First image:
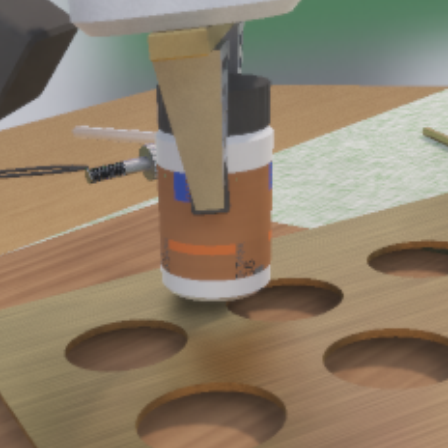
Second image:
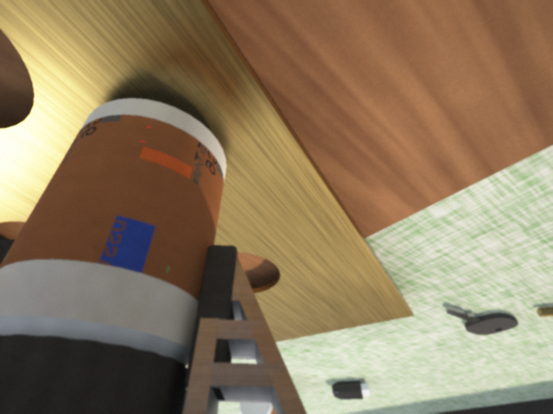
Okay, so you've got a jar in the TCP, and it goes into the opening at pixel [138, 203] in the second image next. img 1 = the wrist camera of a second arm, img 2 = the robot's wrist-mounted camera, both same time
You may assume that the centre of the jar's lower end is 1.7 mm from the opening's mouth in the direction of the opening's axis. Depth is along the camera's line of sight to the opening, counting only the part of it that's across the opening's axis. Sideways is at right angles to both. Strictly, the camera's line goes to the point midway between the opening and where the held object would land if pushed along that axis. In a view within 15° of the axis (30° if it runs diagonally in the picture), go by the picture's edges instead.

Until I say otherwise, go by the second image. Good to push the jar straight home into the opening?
No. Tilt the jar's back end 4° to the near side, pivoting on its leading end. Move the jar 0.6 mm left and 25.3 mm to the far side. Then push it straight in.
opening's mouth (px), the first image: (283, 298)
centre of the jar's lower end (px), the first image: (216, 282)
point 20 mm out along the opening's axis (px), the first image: (280, 235)
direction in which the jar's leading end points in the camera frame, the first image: [0.05, 0.88, 0.48]
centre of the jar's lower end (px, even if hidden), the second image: (159, 152)
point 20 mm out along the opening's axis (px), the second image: (117, 257)
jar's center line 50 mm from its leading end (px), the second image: (88, 361)
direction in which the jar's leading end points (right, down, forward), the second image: [0.03, -0.81, 0.59]
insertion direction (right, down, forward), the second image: [0.01, -0.76, 0.65]
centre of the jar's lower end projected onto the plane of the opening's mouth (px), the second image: (161, 148)
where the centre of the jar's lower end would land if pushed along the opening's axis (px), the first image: (216, 287)
